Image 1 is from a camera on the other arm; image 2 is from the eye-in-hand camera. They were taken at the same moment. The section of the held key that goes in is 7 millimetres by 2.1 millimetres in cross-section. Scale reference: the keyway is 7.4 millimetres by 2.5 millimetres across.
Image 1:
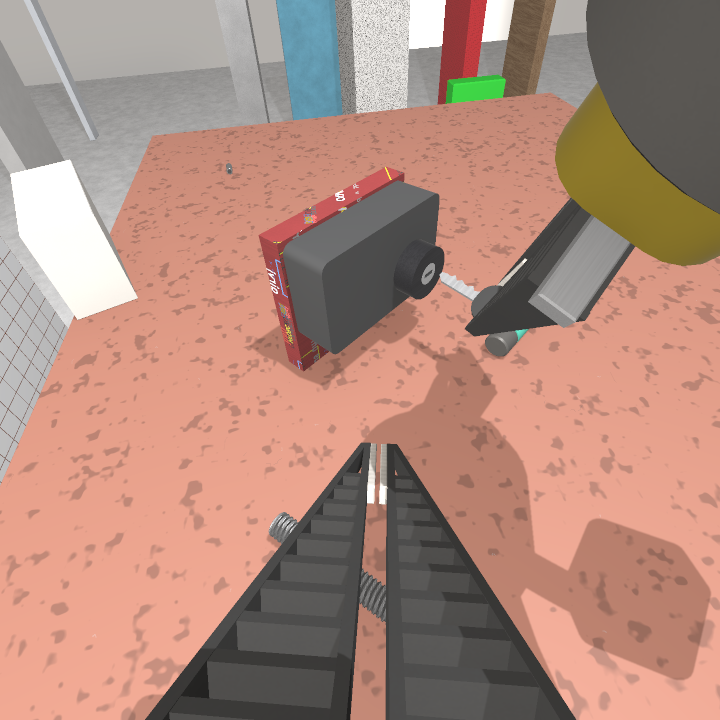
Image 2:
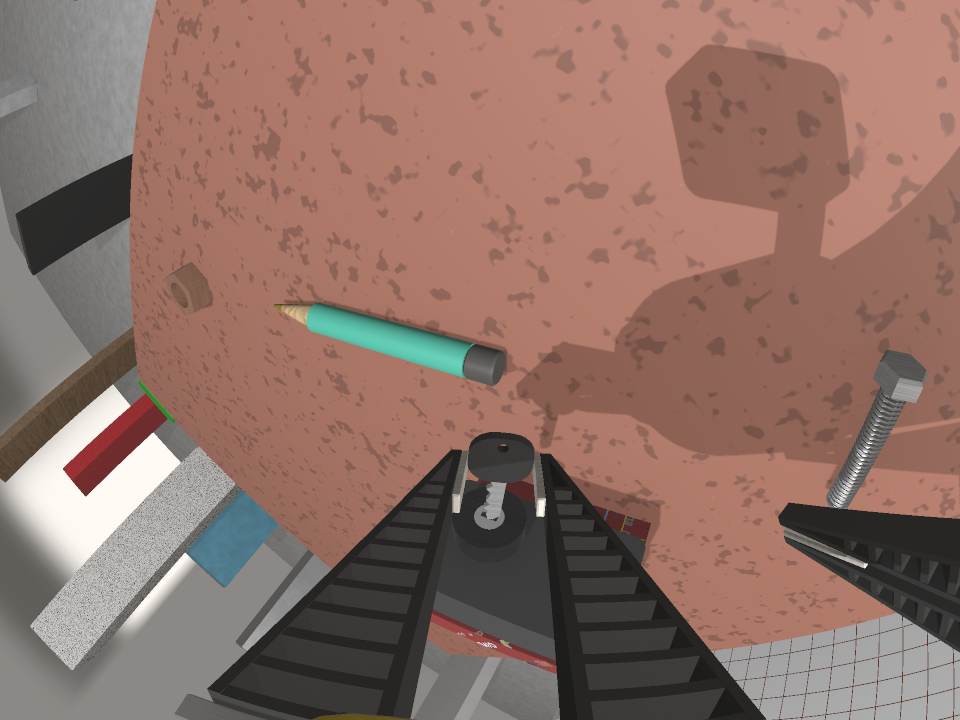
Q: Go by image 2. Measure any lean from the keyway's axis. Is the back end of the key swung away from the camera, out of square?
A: Yes
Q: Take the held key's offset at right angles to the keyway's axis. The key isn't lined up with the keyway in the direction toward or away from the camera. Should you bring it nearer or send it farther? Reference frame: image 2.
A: Farther
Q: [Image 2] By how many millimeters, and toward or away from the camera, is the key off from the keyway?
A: 6.7 mm toward the camera.
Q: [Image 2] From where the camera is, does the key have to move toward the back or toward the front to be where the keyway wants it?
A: back
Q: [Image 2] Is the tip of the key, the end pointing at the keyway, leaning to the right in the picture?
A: No
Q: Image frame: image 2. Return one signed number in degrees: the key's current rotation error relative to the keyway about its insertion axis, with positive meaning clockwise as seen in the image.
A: -22
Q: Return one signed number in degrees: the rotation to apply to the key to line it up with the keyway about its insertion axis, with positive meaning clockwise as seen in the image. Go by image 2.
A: 22
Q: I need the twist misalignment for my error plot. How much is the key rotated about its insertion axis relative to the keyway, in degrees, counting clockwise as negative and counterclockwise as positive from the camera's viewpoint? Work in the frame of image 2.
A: 22°
